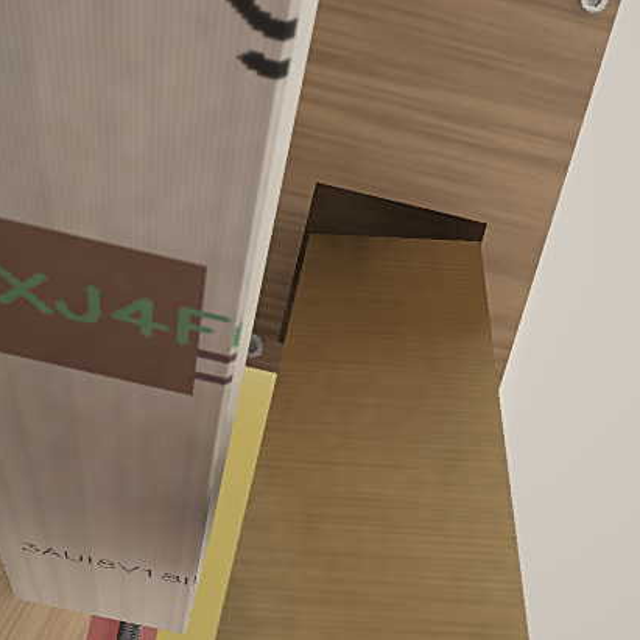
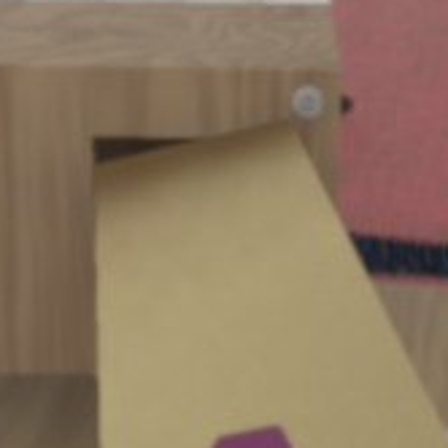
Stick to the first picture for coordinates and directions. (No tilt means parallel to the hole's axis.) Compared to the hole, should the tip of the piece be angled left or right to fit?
Left.

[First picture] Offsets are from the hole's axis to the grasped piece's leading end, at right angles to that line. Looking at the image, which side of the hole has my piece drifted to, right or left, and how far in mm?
Right, 2.0 mm

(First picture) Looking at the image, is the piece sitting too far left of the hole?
No

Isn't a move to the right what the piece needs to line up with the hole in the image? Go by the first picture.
No

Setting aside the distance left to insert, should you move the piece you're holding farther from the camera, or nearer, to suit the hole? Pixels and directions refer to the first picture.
Nearer

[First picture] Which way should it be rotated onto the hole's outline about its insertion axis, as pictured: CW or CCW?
CW

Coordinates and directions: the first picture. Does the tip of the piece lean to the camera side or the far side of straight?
It leans to the camera side, by 9°.
